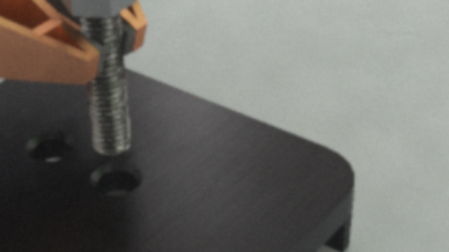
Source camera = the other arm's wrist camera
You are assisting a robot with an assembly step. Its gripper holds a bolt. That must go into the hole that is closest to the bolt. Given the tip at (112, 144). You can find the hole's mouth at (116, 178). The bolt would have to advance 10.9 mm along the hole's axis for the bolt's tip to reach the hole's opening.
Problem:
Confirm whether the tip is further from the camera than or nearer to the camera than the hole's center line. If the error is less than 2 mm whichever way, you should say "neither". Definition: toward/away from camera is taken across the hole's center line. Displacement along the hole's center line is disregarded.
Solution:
Nearer
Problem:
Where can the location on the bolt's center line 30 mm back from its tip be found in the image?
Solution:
(100, 17)
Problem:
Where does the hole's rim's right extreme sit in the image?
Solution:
(136, 176)
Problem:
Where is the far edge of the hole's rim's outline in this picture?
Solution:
(115, 166)
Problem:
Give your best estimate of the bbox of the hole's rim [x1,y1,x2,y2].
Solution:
[96, 166, 136, 191]
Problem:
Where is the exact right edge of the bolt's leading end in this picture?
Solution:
(130, 143)
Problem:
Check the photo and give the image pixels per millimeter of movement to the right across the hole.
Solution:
4.6
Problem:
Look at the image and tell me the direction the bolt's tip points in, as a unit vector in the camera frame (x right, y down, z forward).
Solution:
[0.07, 0.83, 0.55]
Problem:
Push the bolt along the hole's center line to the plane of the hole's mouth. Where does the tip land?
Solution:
(115, 185)
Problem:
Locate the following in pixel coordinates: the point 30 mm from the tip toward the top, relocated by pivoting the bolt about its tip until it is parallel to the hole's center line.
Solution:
(100, 17)
